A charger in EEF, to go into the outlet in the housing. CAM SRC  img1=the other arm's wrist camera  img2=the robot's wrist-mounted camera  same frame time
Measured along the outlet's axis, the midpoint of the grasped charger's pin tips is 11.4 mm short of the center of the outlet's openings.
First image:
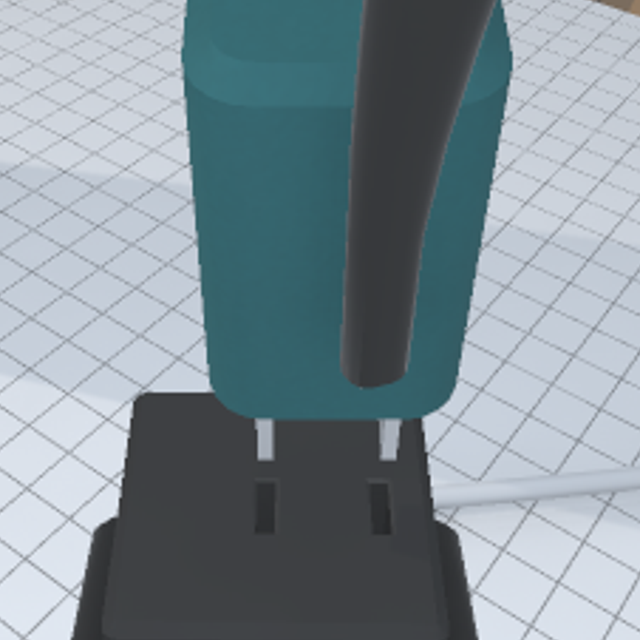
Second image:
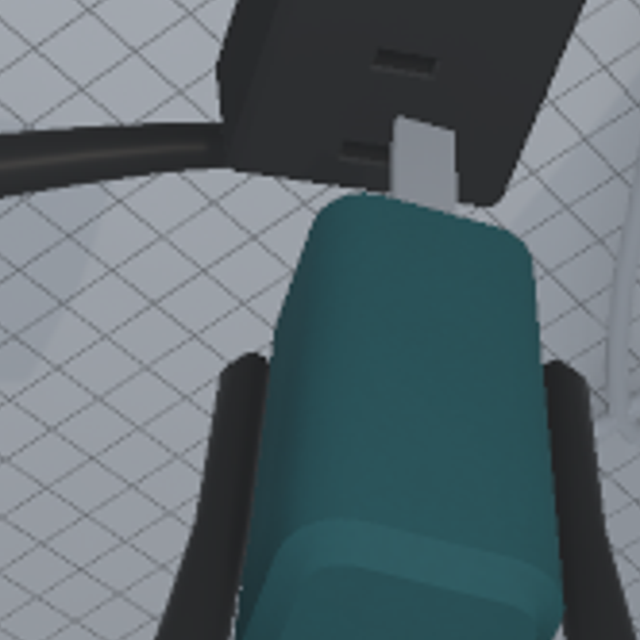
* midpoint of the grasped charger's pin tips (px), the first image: [326, 433]
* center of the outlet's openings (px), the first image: [323, 505]
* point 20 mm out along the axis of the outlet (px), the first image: [328, 374]
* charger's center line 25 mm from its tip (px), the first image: [332, 286]
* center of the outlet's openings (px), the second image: [388, 109]
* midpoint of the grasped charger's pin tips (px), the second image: [405, 175]
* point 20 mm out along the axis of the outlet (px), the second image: [420, 230]
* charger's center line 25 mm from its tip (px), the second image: [401, 339]
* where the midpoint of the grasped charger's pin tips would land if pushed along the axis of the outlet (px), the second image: [388, 109]
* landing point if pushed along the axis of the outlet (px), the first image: [323, 505]

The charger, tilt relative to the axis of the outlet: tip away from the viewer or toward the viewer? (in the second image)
away

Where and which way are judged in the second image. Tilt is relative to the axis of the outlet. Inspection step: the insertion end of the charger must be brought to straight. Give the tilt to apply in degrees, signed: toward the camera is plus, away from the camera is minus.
6°

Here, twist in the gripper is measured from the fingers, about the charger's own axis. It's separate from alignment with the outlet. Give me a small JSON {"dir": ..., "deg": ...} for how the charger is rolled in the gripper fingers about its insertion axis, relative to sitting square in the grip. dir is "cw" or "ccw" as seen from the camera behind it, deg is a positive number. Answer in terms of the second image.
{"dir": "cw", "deg": 17}

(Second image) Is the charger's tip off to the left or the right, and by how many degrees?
The right, 10°

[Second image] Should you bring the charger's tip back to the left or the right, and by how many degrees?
The left, 10°
